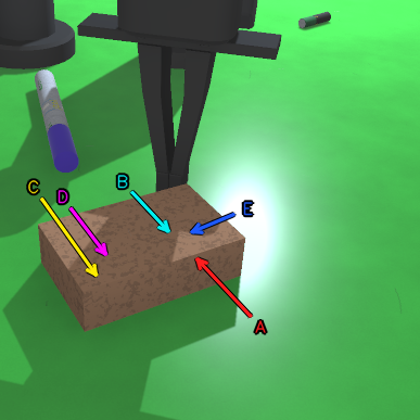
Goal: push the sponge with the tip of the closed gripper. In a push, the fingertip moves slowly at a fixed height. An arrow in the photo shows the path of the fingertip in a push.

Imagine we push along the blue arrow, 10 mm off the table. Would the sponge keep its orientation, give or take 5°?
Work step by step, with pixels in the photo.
The push goes from (233, 214) to (192, 231).
In the photo, it goes mostly left.
The center of mass is at (141, 250).
The push's line passes through the center of mass.
Pushing left, through the center of mass, slides it with almost no turn.
Answer: Yes
